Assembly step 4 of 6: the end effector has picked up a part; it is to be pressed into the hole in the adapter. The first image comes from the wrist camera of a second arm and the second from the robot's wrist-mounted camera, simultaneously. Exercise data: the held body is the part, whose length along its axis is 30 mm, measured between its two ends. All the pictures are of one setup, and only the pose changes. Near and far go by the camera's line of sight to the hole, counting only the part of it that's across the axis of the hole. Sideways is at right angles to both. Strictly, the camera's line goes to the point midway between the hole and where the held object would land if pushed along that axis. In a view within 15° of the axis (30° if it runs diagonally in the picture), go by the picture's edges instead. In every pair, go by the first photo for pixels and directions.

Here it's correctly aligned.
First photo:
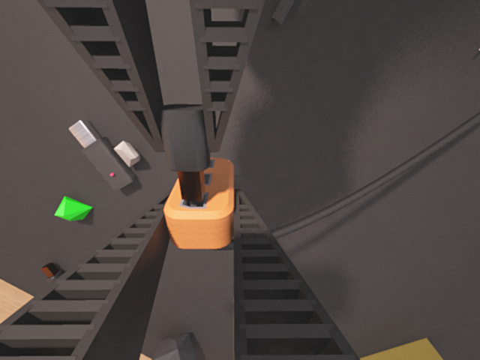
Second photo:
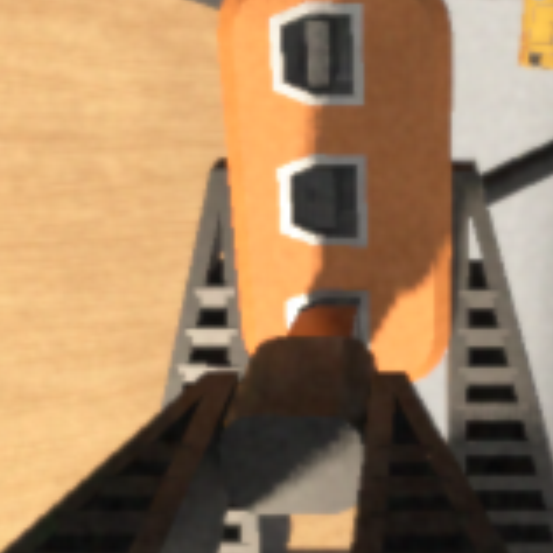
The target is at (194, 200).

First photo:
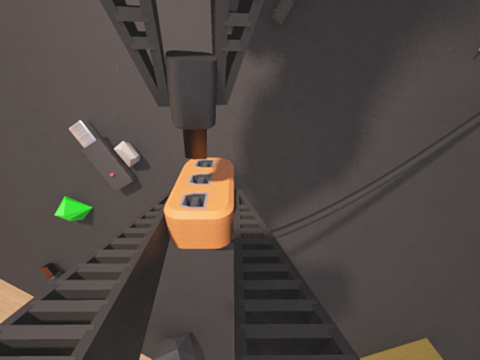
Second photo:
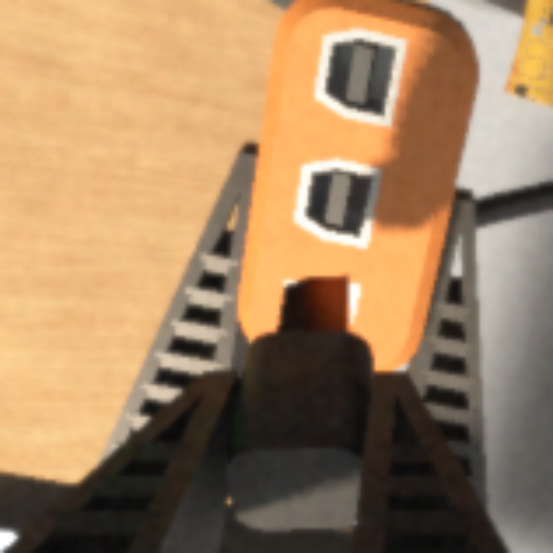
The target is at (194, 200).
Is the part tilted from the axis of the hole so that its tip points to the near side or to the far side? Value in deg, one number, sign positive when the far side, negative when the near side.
13

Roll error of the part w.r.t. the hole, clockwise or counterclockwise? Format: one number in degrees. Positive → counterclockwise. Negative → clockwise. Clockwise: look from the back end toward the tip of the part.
12

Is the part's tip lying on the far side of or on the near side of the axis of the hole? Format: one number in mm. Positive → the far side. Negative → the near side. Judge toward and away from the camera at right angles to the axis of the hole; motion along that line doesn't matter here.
7
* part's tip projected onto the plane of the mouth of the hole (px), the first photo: (199, 189)
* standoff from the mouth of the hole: 15 mm

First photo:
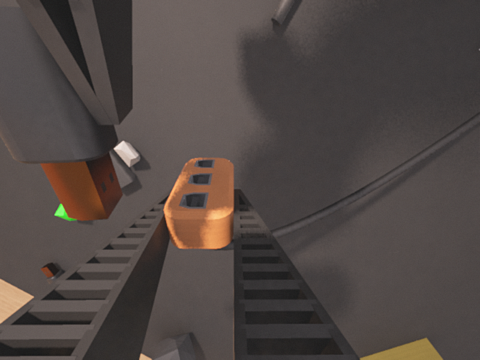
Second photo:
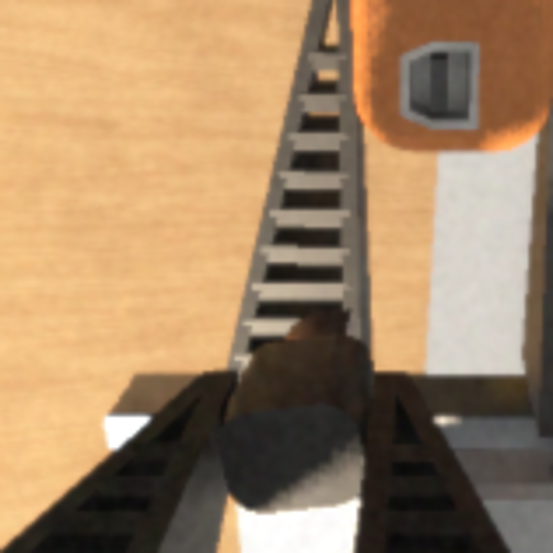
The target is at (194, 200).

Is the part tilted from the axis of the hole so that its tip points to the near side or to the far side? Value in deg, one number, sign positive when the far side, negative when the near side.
0

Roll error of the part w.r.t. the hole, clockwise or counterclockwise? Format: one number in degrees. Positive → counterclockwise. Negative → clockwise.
7

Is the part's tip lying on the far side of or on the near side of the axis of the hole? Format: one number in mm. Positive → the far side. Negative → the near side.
-20
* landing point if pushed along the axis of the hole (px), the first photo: (121, 265)
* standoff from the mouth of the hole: 17 mm

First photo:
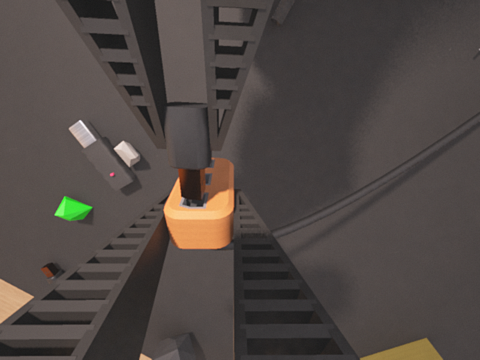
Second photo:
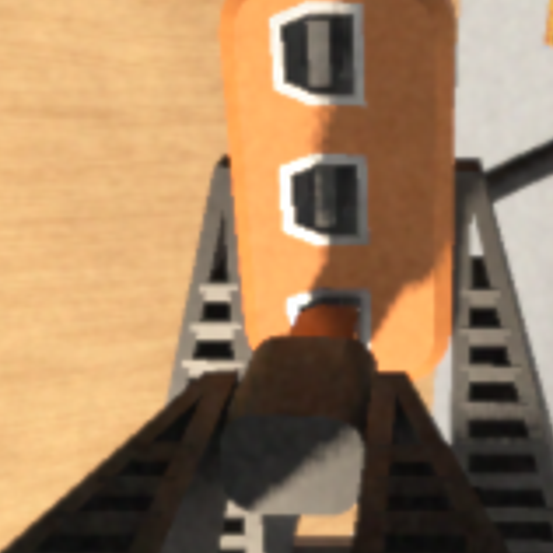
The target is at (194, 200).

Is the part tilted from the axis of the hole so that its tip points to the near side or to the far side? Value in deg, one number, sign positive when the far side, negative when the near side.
-1

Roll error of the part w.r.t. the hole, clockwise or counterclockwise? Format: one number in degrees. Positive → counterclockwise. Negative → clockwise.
-3

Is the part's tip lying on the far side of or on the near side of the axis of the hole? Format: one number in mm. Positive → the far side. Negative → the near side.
0
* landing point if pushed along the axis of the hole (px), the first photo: (194, 200)
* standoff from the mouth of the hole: 3 mm

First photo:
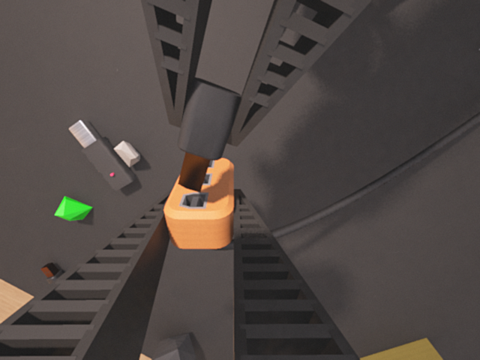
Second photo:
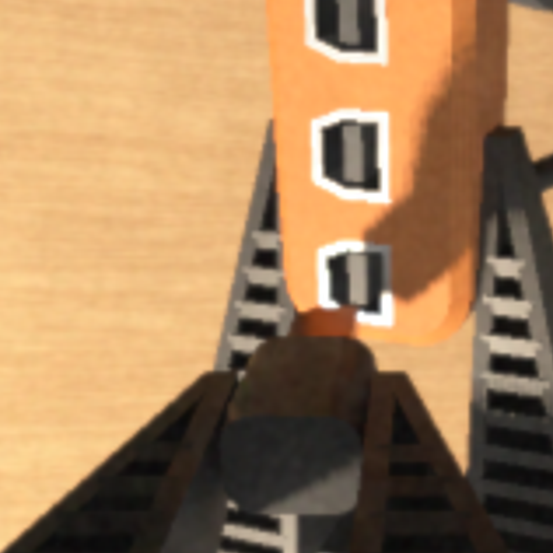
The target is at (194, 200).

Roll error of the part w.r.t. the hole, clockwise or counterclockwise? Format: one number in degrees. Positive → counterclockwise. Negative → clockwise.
0

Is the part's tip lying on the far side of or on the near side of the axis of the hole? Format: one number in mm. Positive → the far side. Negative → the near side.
-4
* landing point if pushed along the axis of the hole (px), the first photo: (193, 206)
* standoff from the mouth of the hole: 9 mm

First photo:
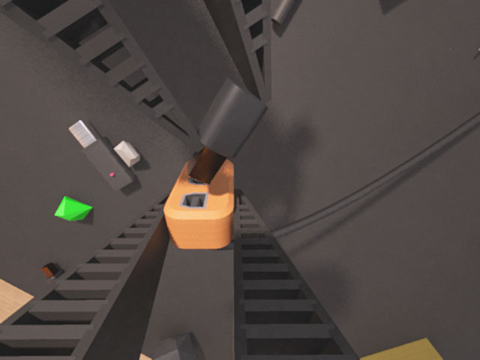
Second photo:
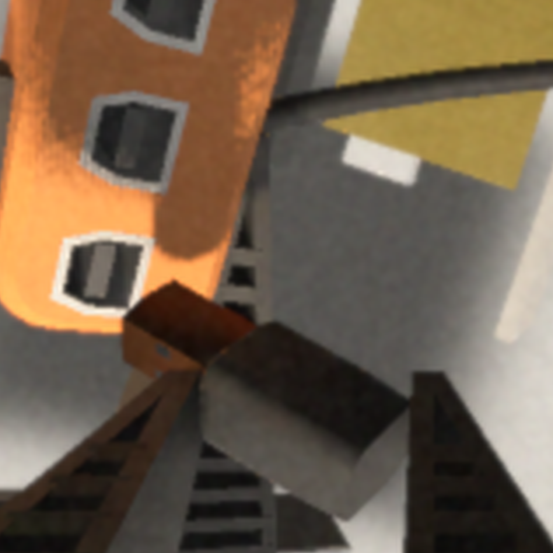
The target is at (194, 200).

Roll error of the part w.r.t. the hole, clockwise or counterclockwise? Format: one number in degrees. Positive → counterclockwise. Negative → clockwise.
17

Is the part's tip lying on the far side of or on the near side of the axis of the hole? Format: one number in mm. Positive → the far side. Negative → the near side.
-1
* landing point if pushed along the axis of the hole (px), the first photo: (199, 200)
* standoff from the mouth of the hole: 11 mm
